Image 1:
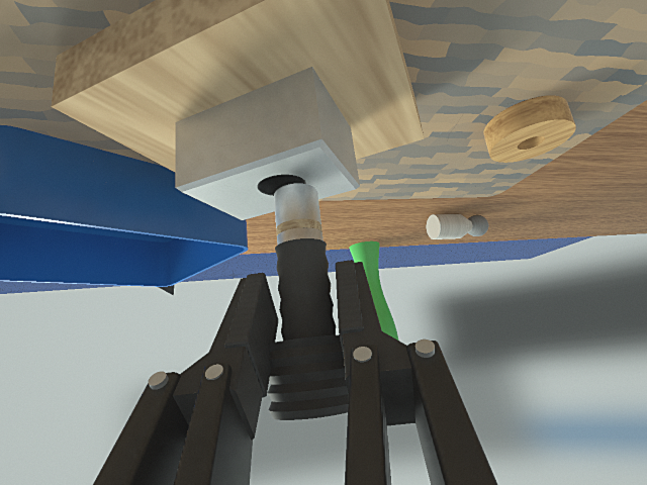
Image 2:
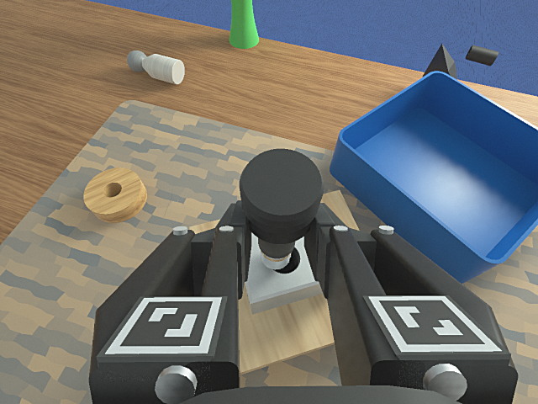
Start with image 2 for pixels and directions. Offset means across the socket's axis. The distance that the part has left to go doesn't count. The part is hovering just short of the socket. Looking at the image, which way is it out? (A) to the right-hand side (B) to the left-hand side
B
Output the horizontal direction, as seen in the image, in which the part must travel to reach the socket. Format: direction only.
right
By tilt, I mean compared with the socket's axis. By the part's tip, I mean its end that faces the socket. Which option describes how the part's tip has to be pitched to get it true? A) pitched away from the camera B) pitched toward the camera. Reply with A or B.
B
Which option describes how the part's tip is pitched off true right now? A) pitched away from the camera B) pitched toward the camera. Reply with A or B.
A
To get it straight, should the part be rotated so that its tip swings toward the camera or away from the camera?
Toward the camera
